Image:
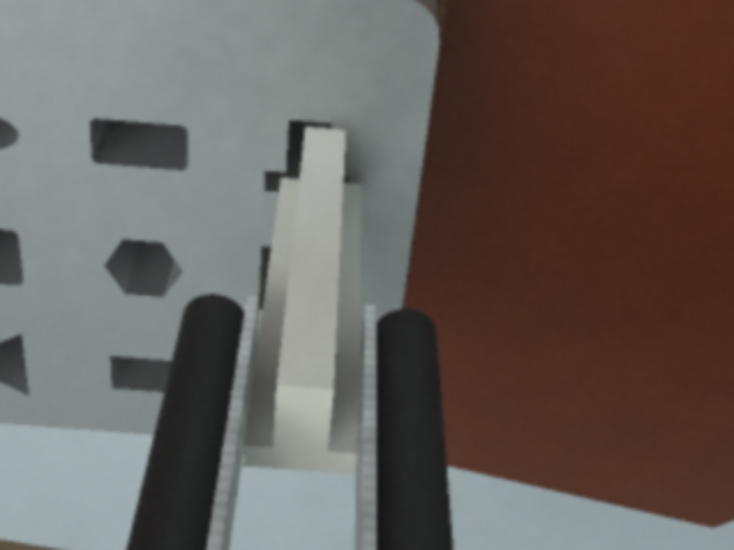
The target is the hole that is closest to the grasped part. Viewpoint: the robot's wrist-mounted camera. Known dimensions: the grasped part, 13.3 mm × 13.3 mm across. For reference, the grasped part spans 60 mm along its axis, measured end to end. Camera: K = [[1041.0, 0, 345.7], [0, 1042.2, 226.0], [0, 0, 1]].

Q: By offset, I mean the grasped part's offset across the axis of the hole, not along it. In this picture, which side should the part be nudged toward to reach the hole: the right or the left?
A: It should be nudged toward the left.
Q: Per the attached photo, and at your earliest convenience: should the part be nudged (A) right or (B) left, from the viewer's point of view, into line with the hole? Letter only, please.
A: B
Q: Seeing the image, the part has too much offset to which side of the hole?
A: The right
